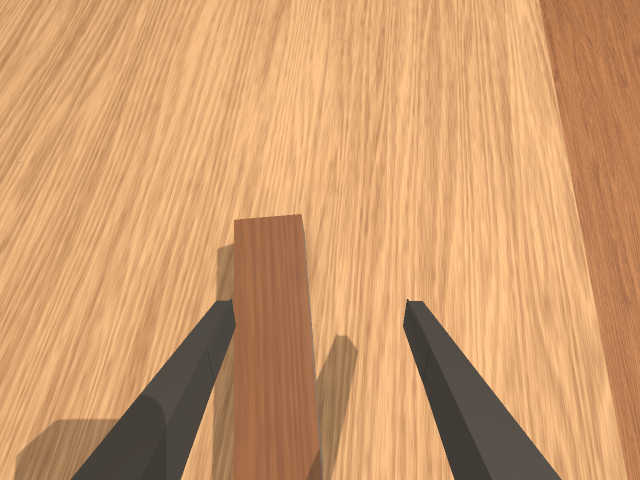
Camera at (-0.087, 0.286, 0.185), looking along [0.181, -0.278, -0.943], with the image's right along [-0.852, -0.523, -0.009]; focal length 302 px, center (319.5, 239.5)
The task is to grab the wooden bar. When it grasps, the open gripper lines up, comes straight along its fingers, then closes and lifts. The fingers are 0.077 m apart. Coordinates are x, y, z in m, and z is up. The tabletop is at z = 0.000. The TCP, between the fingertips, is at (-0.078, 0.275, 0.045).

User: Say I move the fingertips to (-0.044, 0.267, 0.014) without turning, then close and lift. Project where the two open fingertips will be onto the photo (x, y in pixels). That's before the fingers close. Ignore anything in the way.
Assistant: (209, 274) and (342, 274)

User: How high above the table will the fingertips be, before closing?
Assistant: 0.014 m

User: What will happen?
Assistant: It's held firmly, and lifts cleanly.

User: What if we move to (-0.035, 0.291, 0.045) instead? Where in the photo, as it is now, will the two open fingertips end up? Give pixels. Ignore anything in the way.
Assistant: (139, 292) and (305, 292)

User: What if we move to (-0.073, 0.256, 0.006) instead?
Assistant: (264, 287) and (393, 287)

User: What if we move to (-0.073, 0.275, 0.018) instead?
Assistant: (239, 312) and (382, 312)

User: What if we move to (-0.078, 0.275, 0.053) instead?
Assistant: (228, 310) and (409, 311)
